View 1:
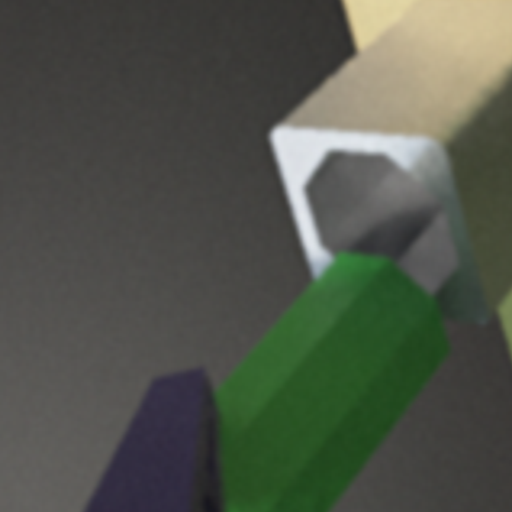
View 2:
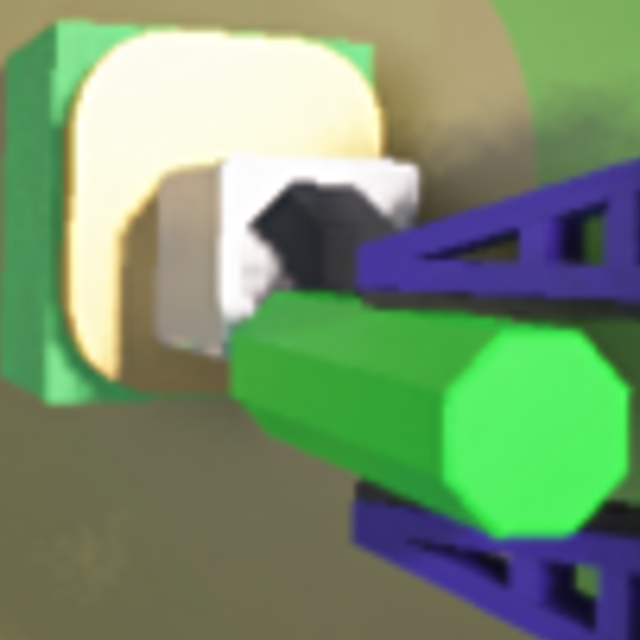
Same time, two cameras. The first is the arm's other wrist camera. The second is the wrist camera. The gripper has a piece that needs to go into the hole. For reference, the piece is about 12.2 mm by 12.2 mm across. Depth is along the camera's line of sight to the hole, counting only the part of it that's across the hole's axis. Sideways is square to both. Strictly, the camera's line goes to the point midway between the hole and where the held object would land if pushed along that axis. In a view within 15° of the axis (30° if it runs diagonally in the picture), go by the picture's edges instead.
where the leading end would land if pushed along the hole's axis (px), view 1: (387, 311)
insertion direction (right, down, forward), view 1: [0.57, -0.40, 0.72]
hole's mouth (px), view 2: (321, 260)
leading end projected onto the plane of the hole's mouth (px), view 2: (298, 363)
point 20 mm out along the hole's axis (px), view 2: (405, 265)
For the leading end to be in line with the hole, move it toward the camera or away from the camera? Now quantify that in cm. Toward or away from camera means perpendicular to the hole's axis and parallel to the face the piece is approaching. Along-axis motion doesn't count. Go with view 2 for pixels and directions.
0.06 cm away
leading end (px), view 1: (385, 313)
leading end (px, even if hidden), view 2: (299, 363)
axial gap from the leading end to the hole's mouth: 0.03 cm
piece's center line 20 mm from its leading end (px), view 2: (382, 387)
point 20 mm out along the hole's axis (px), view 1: (242, 371)
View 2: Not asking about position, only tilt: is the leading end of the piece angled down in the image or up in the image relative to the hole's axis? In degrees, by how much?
1° up
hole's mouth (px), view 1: (378, 224)
